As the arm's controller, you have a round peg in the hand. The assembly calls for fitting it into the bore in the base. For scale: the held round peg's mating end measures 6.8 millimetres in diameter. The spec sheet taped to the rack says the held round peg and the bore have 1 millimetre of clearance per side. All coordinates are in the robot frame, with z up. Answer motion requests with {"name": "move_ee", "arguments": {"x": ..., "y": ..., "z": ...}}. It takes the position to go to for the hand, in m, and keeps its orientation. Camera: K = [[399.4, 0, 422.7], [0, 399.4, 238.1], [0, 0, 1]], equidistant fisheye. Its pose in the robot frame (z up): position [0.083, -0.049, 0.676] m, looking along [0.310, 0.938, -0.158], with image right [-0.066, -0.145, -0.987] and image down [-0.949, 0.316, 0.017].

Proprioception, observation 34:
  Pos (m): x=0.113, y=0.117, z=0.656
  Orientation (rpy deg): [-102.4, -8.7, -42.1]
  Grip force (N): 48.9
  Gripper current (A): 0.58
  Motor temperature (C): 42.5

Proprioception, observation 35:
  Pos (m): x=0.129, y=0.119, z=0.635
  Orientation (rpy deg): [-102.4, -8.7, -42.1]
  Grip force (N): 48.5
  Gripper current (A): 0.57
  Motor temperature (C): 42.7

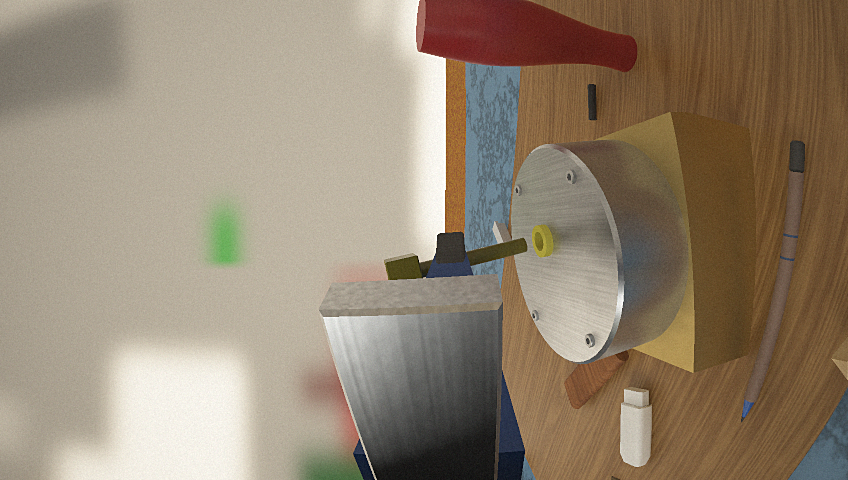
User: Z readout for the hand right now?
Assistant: 0.635 m
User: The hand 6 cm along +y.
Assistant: {"name": "move_ee", "arguments": {"x": 0.129, "y": 0.179, "z": 0.635}}
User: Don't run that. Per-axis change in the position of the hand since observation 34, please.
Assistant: x=0.016, y=0.002, z=-0.021
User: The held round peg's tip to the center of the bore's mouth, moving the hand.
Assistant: {"name": "move_ee", "arguments": {"x": 0.129, "y": 0.116, "z": 0.629}}
